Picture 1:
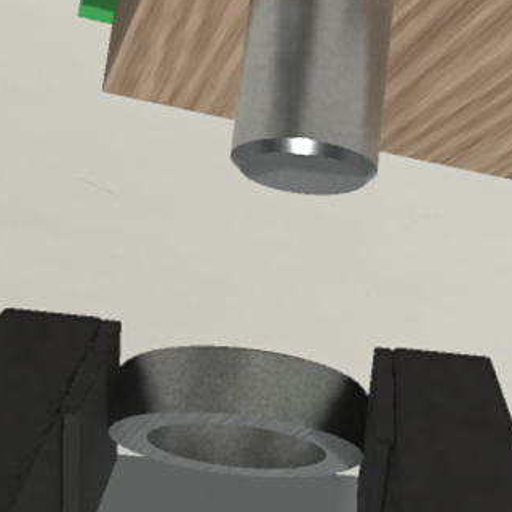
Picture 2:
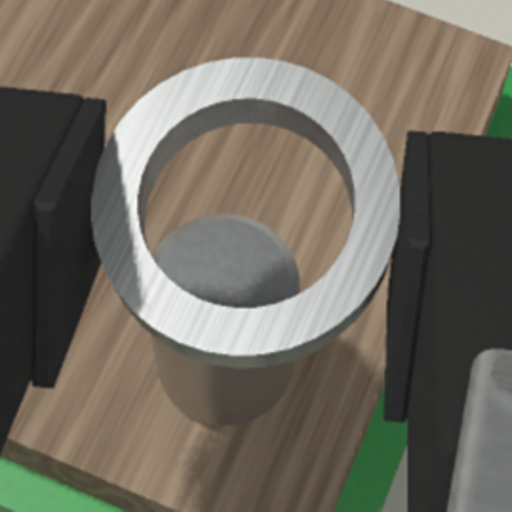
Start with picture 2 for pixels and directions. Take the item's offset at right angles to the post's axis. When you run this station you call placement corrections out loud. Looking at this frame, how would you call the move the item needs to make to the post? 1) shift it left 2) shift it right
1
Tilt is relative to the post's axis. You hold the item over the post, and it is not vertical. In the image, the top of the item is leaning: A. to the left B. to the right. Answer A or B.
A
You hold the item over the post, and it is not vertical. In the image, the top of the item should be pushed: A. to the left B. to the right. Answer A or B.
B
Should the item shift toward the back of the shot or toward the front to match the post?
Toward the back
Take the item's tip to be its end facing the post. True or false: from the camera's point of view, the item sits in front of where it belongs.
True
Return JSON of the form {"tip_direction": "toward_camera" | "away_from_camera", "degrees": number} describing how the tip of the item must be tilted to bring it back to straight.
{"tip_direction": "toward_camera", "degrees": 8.0}
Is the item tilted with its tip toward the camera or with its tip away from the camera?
It's tilted 8.0° with its tip away from the camera.
